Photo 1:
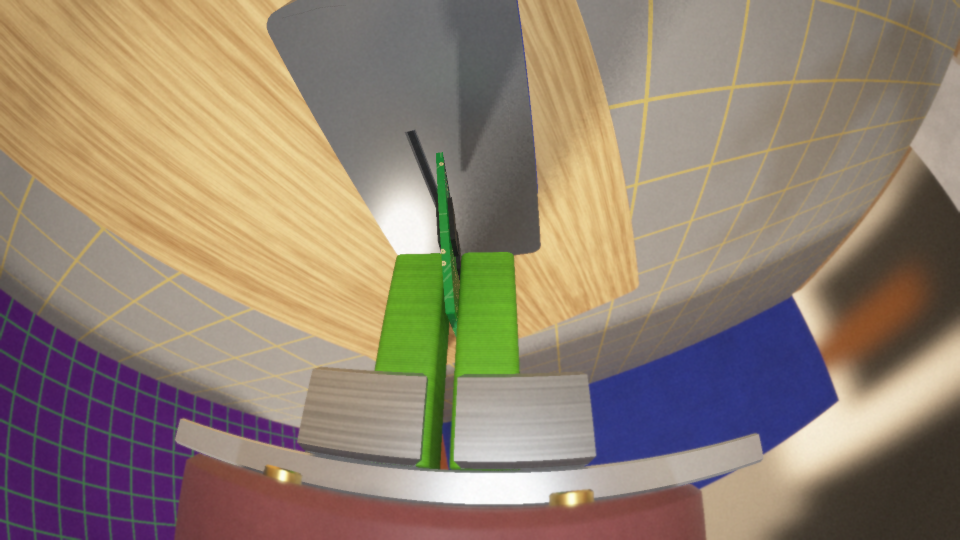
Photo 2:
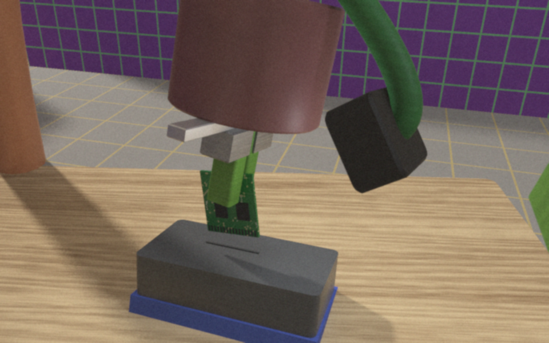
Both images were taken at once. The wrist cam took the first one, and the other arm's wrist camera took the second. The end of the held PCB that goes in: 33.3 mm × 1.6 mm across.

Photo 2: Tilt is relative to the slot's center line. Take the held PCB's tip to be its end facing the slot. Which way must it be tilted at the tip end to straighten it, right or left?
left
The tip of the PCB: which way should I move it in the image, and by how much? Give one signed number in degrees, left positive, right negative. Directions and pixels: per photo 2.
9°
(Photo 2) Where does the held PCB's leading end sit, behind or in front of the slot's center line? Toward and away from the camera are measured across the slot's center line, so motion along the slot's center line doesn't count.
In front
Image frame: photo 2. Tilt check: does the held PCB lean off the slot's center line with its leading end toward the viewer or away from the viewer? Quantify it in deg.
1 degree toward
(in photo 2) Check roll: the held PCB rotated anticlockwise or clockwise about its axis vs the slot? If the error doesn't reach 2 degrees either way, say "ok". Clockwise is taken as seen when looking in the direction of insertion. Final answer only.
Clockwise
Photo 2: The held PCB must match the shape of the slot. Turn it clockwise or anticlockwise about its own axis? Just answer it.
Anticlockwise
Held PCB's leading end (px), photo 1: (447, 195)
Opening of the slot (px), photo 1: (428, 177)
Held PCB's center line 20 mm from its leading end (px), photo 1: (452, 264)
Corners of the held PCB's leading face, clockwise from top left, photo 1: (435, 152), (442, 151), (456, 228), (450, 228)
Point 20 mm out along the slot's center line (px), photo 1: (424, 229)
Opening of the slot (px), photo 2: (232, 247)
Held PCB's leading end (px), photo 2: (233, 233)
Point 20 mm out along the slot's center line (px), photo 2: (233, 216)
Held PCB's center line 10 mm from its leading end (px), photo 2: (231, 217)
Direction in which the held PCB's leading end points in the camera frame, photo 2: [0.09, 0.95, 0.31]
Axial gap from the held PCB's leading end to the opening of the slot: 12 mm
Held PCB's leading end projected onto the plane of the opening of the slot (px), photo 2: (232, 253)
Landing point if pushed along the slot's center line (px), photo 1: (448, 165)
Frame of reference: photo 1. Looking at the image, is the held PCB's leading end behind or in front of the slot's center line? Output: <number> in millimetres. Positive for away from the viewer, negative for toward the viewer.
-5
